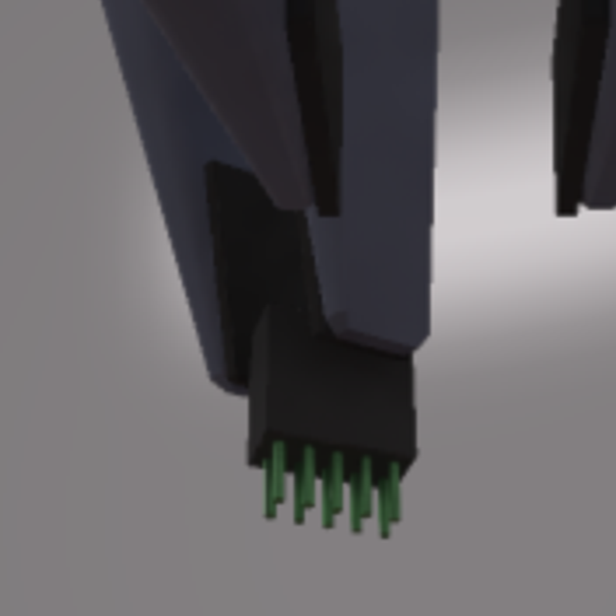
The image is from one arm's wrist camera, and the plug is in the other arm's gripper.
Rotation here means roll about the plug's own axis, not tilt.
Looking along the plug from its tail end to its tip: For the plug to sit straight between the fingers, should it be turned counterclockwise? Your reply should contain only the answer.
yes
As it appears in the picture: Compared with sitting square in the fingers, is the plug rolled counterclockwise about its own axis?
yes
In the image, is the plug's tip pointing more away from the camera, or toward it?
toward
